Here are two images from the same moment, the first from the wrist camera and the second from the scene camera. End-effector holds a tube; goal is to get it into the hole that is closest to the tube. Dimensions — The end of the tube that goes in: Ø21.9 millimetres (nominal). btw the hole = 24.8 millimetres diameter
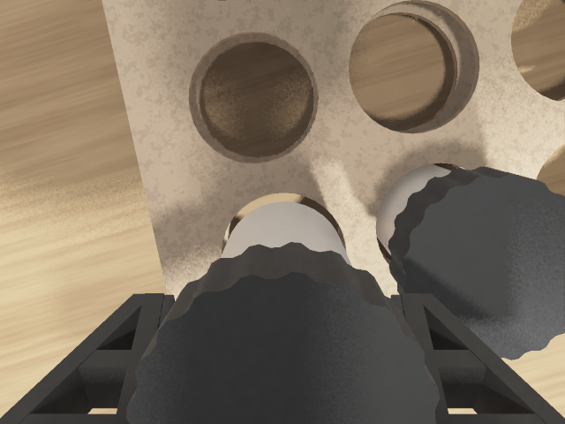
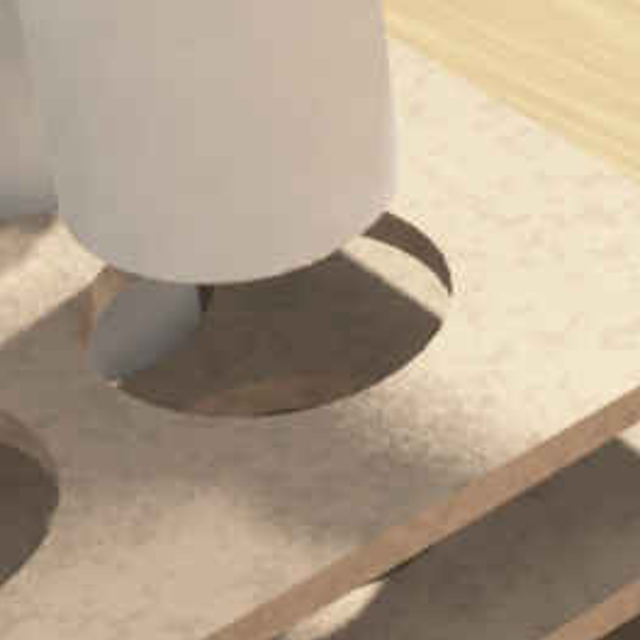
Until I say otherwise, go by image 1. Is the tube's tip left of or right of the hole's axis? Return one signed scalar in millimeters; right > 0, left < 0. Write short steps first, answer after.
Tip at [284, 259], hole at [283, 255]
Gap along the axis ≈ 8.9 mm
Pushed straight in, it lands at [284, 249]
Its miss has a component of 0.4 px right
Scale that way ≈ 5.07 px/mm
Offset = 0.4 / 5.07 = 0.1 mm
Answer: 0.1
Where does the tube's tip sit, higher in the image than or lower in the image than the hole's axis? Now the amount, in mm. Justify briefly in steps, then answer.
Tip at [284, 259], hole at [283, 255]
Gap along the axis ≈ 8.9 mm
Pushed straight in, it lands at [284, 249]
Its miss has a component of 5.3 px up in the image
Scale that way ≈ 4.97 px/mm
Offset = 5.3 / 4.97 = 1.1 mm
Answer: higher, 1.1 mm
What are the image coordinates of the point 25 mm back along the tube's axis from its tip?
[284, 298]
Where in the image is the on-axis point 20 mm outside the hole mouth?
[284, 281]
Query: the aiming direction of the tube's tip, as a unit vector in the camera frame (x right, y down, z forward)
[0.00, -0.15, 0.99]
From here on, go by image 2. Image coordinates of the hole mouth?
[265, 301]
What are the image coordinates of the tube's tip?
[232, 193]
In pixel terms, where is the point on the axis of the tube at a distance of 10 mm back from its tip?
[211, 59]
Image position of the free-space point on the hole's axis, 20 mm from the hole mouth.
[224, 39]
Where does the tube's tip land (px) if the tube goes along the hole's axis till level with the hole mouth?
[250, 306]
